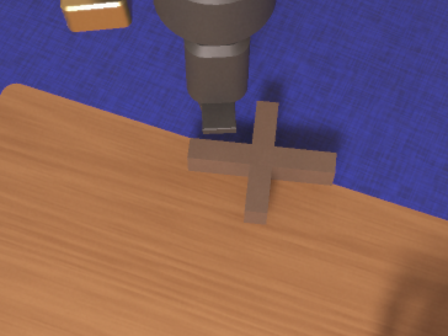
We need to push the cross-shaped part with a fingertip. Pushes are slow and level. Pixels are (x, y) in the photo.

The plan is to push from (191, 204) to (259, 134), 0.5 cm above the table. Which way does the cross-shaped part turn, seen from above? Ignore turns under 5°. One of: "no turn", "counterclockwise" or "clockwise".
clockwise
